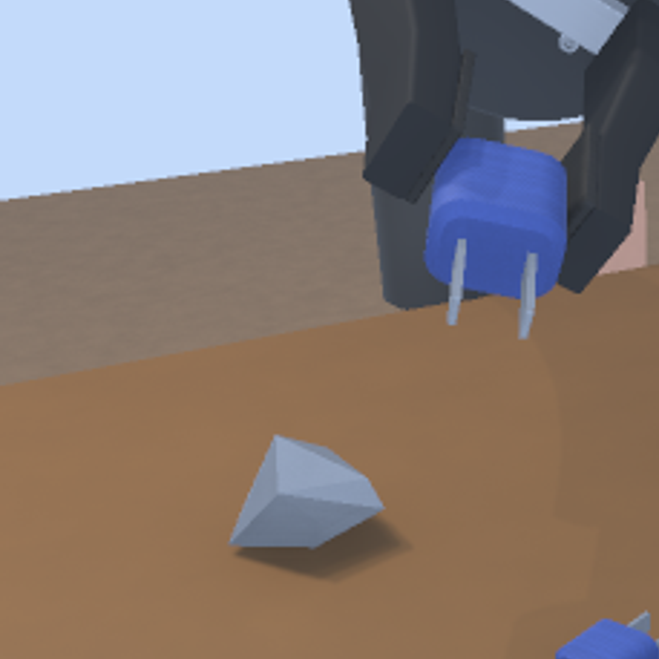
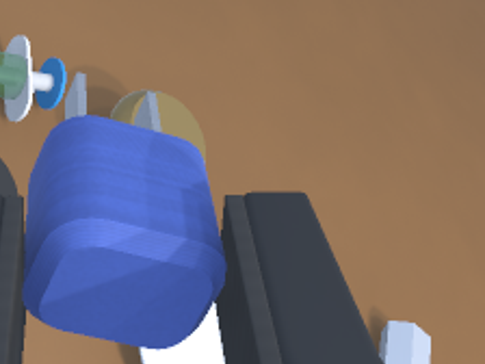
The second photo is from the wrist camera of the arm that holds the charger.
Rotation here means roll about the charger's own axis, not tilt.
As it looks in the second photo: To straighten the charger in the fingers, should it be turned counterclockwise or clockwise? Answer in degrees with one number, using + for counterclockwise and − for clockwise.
19.4
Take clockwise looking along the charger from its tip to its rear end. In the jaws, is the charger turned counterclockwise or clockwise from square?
Counterclockwise
